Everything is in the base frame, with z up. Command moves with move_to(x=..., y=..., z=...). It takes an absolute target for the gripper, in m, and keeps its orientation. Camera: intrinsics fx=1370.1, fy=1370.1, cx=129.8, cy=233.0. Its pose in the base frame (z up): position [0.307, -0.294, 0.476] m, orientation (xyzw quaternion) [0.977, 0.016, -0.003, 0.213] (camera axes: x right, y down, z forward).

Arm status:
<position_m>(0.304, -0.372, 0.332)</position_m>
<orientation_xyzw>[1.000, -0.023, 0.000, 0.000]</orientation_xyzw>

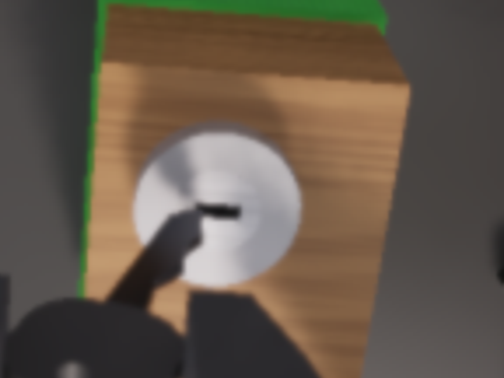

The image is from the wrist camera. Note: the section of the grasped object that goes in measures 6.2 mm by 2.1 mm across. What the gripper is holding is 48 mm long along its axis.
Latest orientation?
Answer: [1.000, -0.023, 0.000, 0.000]
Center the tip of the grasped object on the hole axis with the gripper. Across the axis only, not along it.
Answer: move_to(x=0.307, y=-0.372, z=0.332)
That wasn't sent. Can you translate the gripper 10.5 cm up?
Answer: move_to(x=0.304, y=-0.372, z=0.437)
